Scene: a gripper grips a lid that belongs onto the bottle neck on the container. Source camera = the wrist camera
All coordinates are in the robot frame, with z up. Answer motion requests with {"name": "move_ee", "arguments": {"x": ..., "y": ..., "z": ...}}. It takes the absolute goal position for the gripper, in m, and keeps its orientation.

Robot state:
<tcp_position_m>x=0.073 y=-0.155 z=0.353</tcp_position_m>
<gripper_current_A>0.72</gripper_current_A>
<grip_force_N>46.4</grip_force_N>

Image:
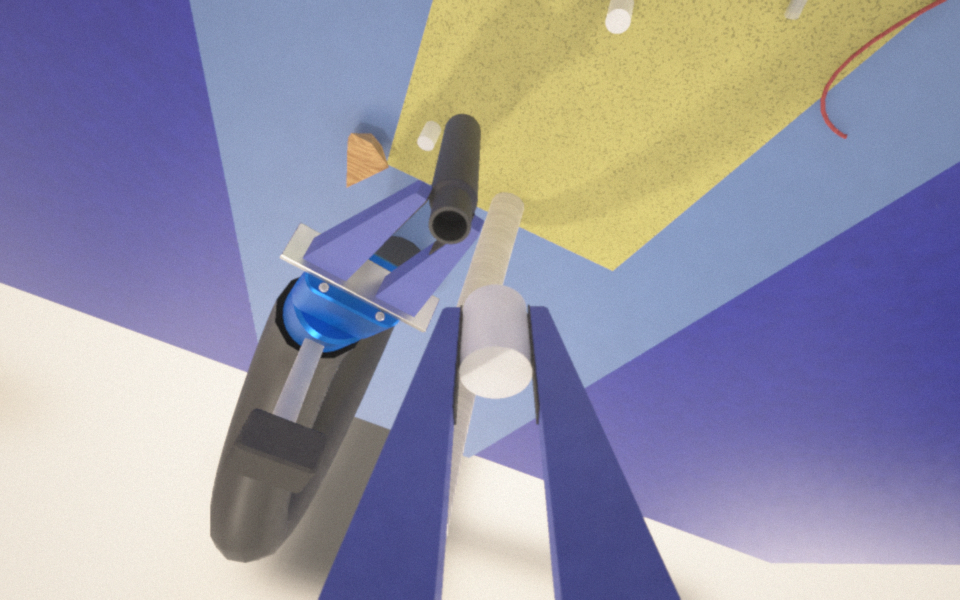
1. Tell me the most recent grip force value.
46.4 N
